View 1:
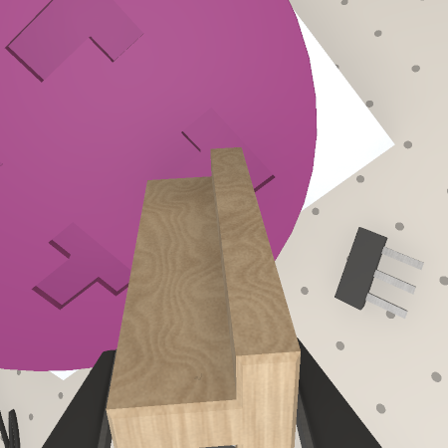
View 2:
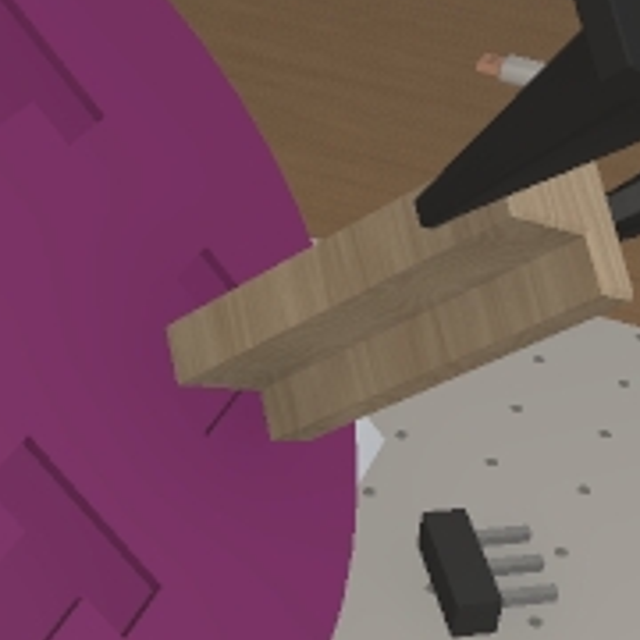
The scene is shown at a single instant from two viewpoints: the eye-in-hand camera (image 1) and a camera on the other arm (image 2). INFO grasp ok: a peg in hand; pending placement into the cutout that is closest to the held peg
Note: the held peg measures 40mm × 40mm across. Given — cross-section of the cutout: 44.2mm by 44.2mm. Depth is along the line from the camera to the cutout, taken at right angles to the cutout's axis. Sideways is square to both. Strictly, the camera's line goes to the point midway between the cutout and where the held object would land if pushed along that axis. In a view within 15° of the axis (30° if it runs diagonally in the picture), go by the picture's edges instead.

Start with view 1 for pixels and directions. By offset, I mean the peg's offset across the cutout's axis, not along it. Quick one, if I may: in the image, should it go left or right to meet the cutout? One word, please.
right
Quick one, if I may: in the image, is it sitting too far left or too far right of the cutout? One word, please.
left
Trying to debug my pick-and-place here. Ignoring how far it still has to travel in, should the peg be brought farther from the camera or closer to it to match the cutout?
Closer
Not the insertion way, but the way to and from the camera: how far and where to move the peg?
4.2 mm closer to the camera
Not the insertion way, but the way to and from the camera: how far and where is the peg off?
4.2 mm too far from the camera
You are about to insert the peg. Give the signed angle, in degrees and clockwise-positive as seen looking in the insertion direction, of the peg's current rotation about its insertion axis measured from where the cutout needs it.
+38°
